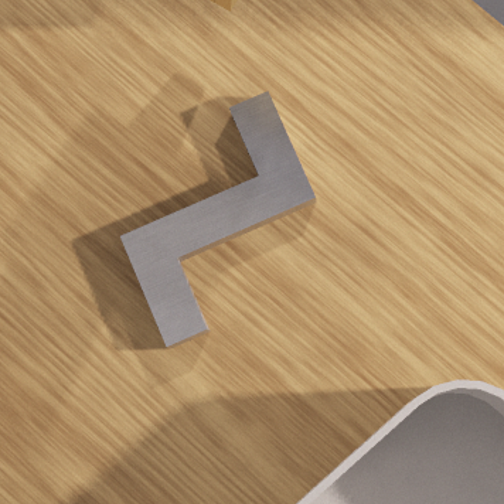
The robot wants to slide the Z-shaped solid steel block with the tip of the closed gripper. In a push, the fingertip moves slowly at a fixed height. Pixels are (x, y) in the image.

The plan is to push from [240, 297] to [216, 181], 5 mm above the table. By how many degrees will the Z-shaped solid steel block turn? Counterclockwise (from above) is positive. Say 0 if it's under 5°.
0
